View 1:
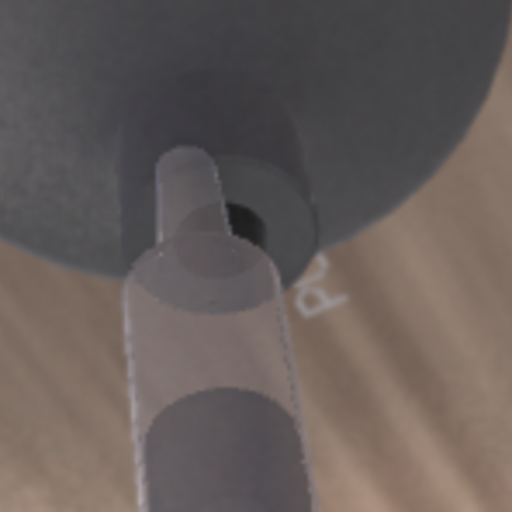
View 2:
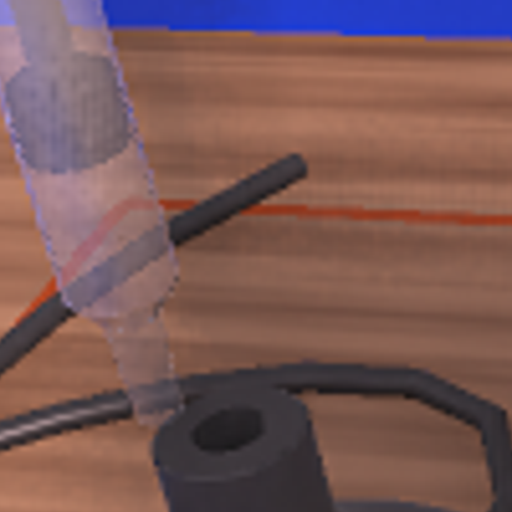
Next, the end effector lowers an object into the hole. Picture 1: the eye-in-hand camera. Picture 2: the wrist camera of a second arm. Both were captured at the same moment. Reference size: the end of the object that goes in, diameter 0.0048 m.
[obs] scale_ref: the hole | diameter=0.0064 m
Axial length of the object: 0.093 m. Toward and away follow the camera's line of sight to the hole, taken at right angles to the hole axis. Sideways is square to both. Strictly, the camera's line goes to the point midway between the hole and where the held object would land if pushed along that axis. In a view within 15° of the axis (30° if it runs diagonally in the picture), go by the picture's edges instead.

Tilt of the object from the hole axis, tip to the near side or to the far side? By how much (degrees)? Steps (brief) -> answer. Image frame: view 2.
If it were straight, the object would be seen about 57° from end-on
It's seen about 57° from end-on
Its back end leans 57 - 57 = 0°
Answer: 0°
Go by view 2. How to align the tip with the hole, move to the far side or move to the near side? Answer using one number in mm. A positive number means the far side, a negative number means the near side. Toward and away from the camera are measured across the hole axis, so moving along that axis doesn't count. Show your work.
View 2: tip at [160, 413], hole at [229, 429]
View 1: tip at [185, 170], hole at [220, 241]
Let g be the gap along the axis, d the offset away from view 2's camera, and s the offset to the right in view 2
s ≈ -5.0 mm
In view 2 it looks 2.9 mm out along the axis: 0.84 g + 0.55 d + 0.01 s = 2.9
In view 1 it looks -4.9 mm out along the axis: 0.6 g - 0.65 d + 0.46 s = -4.9
Solving: g = 0.6 mm, d = 4.5 mm
Answer: -4.5
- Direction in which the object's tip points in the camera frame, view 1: [0.01, -0.61, 0.79]
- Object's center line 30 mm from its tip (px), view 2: [67, 107]
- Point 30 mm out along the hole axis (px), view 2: [139, 121]
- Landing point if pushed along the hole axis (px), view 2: [162, 419]
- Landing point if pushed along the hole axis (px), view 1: [185, 165]
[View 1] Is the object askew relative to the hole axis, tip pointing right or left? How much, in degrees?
0°
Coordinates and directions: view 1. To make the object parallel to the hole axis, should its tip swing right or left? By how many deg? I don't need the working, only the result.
0°
